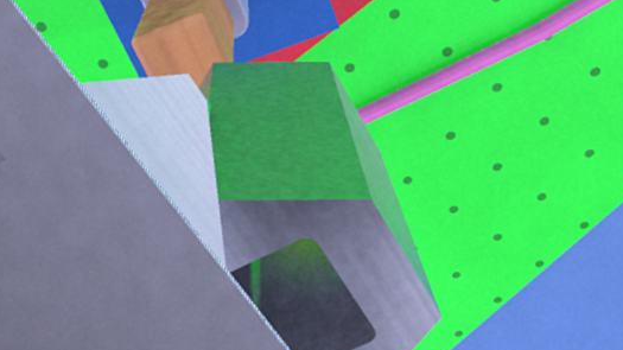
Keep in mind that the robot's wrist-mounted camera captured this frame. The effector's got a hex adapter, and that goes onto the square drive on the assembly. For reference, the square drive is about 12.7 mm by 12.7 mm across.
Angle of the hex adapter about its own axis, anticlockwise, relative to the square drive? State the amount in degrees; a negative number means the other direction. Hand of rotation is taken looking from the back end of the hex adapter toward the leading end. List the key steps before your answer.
Across its leading end, its midline runs from (191, 189) to (354, 105)
Matched to the square drive, that would run from (184, 178) to (360, 118)
So it's rolled about 9° anticlockwise
So: 9
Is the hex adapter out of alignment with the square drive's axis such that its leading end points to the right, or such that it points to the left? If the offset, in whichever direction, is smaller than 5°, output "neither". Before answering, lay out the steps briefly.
Leading end at (270, 148)
30 mm back along its center line: (280, 309)
If it were straight, that would be at (282, 318)
The difference has a component of 3.1 px to the left
At about 11.08 px/mm, that's 3.1 / 11.08 = 0.3 mm
Its back end leans asin(0.3 / 30) = 1° that way, so its leading end points to the right
So: neither
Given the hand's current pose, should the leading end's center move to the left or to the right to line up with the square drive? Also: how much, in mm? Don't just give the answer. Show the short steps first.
Leading end at (270, 148), square drive at (181, 63)
Gap along the axis ≈ 21.7 mm
Pushed straight on, it lands at (265, 79)
Its miss has a component of 84.3 px to the right
Scale that way ≈ 6.28 px/mm
Offset = 84.3 / 6.28 = 13.4 mm
So: left, 13.4 mm
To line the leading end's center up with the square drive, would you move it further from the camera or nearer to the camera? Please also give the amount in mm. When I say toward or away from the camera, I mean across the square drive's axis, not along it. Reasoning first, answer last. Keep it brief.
Leading end at (270, 148), square drive at (181, 63)
Gap along the axis ≈ 21.7 mm
Pushed straight on, it lands at (265, 79)
Its miss has a component of 10.4 px further from the camera
Scale that way ≈ 5.74 px/mm
Offset = 10.4 / 5.74 = 1.8 mm
So: nearer, 1.8 mm
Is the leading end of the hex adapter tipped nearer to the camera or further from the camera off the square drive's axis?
further
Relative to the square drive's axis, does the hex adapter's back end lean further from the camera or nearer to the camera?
nearer
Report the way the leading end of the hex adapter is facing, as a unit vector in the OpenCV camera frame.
[0.01, -0.43, 0.90]
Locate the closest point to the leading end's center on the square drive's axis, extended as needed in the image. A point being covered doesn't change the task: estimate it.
(167, 130)
